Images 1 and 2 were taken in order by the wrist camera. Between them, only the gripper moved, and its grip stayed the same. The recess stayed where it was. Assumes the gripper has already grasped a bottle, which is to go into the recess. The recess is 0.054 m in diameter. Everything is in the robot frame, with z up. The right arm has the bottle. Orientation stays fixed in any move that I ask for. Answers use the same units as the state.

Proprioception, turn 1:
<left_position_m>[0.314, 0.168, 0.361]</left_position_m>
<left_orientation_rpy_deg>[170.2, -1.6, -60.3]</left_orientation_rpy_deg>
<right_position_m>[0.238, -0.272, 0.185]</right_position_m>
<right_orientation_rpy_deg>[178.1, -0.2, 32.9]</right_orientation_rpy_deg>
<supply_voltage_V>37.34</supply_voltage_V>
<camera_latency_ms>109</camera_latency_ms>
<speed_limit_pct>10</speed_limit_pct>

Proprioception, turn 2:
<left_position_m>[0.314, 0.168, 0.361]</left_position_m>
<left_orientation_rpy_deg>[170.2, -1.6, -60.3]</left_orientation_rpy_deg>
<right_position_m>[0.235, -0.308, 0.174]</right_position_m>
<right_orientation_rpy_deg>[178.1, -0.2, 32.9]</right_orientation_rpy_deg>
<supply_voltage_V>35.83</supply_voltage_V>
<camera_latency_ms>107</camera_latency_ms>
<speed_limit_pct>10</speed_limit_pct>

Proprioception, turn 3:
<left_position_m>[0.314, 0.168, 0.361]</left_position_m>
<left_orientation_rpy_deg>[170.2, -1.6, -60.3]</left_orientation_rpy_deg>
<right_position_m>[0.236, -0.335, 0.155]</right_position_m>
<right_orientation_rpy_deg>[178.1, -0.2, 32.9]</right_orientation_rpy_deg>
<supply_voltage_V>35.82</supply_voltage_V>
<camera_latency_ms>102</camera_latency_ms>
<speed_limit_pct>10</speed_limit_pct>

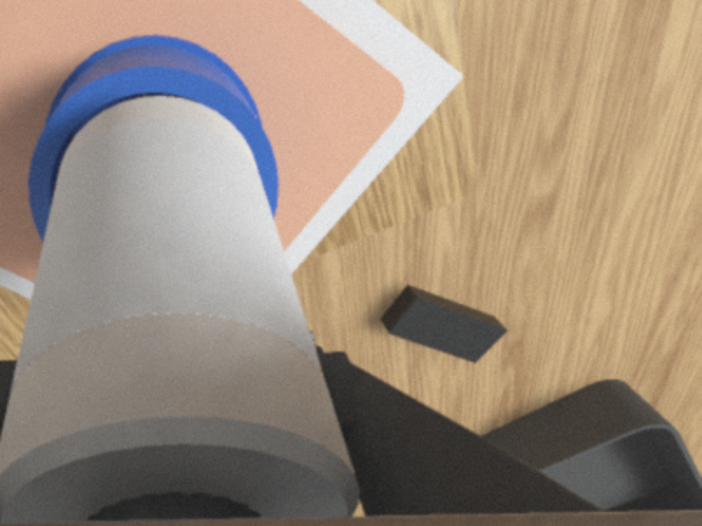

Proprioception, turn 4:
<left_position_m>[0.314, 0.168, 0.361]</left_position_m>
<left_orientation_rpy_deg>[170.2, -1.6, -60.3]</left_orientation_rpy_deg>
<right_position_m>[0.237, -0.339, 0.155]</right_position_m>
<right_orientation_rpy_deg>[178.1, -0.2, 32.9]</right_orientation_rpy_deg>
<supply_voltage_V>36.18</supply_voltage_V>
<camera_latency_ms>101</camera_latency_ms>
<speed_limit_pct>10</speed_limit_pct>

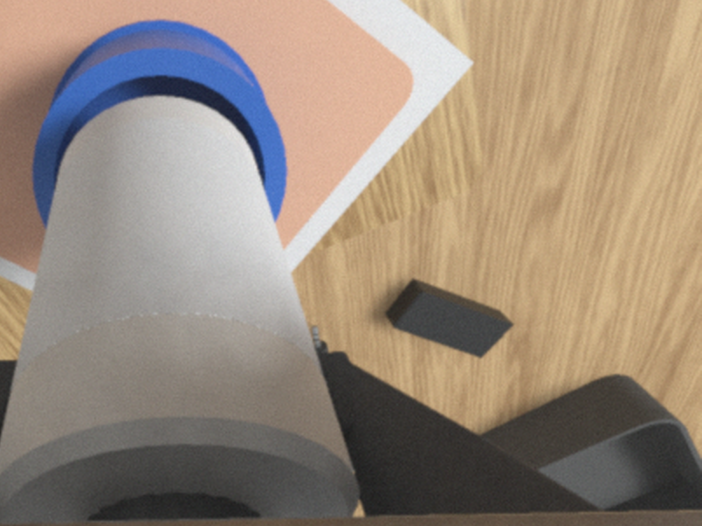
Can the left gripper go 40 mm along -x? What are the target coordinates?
[0.274, 0.168, 0.361]
